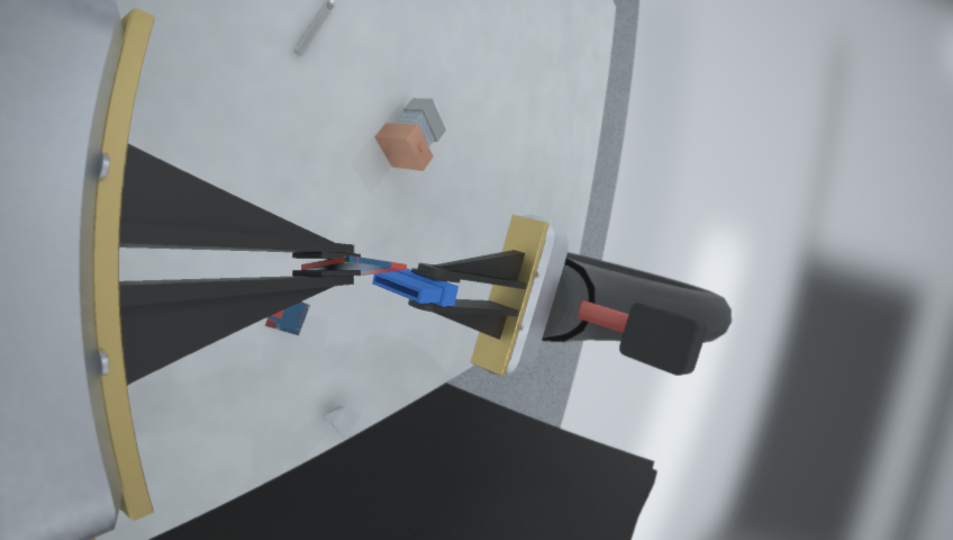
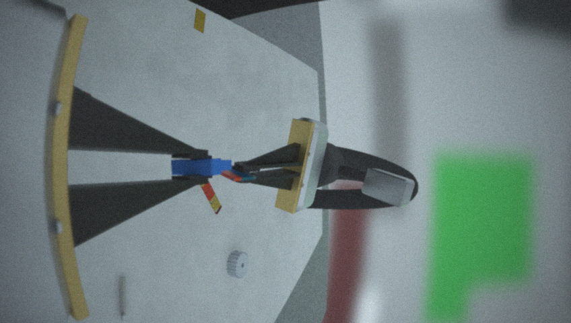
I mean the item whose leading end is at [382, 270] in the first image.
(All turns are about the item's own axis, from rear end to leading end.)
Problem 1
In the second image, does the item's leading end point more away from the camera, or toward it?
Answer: Toward
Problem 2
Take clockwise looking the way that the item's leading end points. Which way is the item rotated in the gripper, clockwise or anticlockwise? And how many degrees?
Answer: Anticlockwise, 7°
